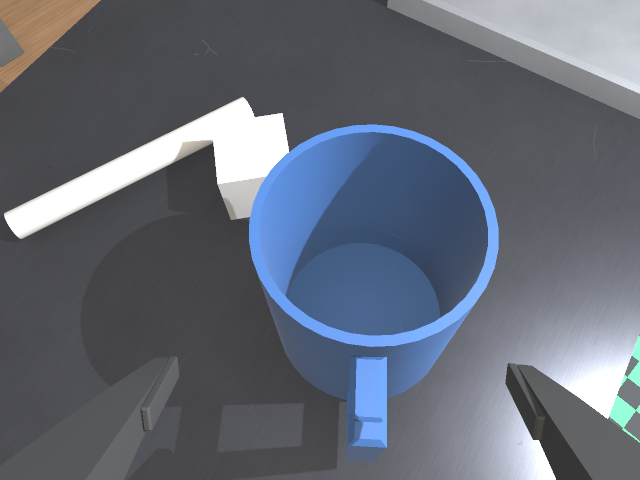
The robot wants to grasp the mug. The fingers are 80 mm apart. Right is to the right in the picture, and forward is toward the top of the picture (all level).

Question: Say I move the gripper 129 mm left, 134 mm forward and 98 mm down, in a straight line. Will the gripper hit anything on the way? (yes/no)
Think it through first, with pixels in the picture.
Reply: Path of the gripper's tip: (340, 369) to (88, 154)
Height above the table: 130 mm to 32 mm
After 106 mm, a finger hits the mug at (272, 216).
Answer: yes

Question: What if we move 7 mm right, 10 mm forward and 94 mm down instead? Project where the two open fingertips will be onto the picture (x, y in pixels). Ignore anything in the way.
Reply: (259, 393) and (455, 397)

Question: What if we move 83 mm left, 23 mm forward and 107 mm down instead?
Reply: (63, 371) and (241, 374)

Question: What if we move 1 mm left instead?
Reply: (173, 366) and (499, 372)

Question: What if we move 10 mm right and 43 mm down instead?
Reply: (245, 396) and (499, 402)

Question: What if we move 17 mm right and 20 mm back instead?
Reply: (243, 453) and (597, 462)

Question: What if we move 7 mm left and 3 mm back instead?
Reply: (148, 378) and (477, 385)
